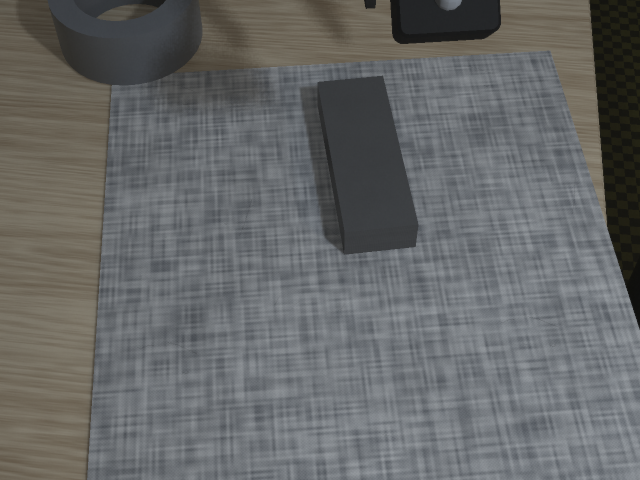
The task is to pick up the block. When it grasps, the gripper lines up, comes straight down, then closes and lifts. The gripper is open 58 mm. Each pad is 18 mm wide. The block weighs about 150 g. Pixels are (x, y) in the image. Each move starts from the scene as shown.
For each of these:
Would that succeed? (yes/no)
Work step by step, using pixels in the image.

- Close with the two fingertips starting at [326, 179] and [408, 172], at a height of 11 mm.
Way in: clear.
The fingers overlap it by 14 mm from their tips.
Width at the pads: 48 mm
Once gripped, the pads press on it head-on.
Weight: about 150 g
Center of mass: [364, 160], 13 mm horizontally from the middle of where it's gripped
The pads can hold that.
Answer: yes

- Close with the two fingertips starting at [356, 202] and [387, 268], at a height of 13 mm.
Way in: a finger hits the block at [341, 189].
Answer: no

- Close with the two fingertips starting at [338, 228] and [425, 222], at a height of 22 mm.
Way in: clear.
The fingers overlap it by 3 mm from their tips.
Width at the pads: 49 mm
Once gripped, the pads press on it head-on.
Weight: about 150 g
Center of mass: [364, 160], 64 mm horizontally from the middle of where it's gripped
The pads can hold that.
Answer: yes

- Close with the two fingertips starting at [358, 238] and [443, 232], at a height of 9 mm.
Way in: a finger hits the block at [357, 214].
Answer: no

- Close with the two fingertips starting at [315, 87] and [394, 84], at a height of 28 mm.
Way in: clear.
Between the pads: nothing. They close 3 mm short of it.
Answer: no
